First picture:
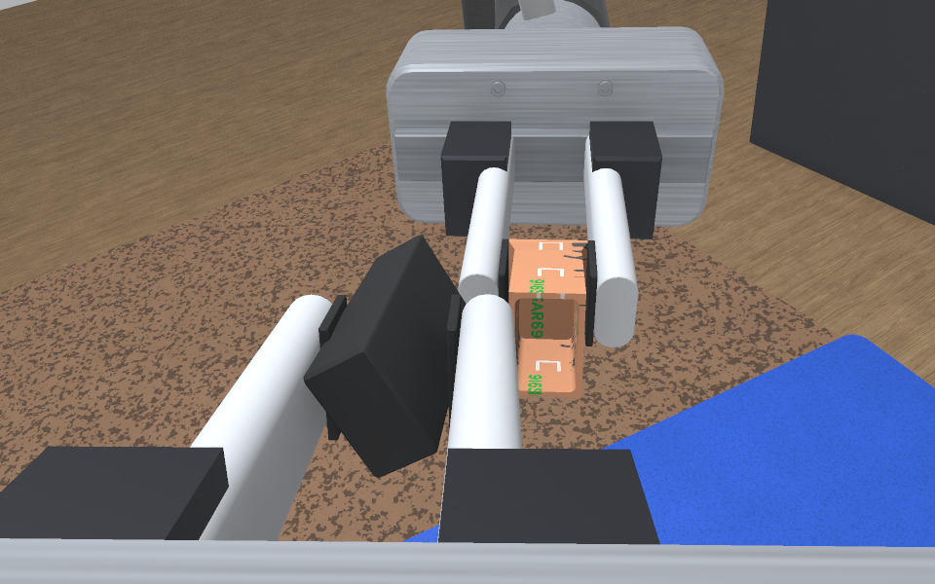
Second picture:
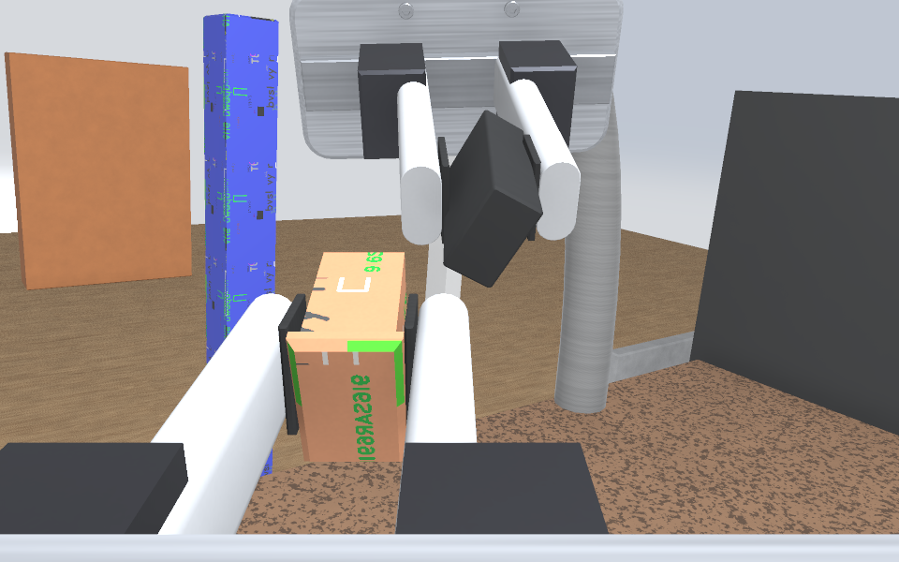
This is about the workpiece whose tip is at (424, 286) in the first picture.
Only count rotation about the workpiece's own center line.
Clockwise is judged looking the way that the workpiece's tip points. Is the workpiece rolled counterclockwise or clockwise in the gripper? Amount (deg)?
Counterclockwise, 30°
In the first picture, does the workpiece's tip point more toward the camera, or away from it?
Away
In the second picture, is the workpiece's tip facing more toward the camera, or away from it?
Toward
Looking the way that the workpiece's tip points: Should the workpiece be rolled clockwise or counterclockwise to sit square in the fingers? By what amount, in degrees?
Clockwise, 30°
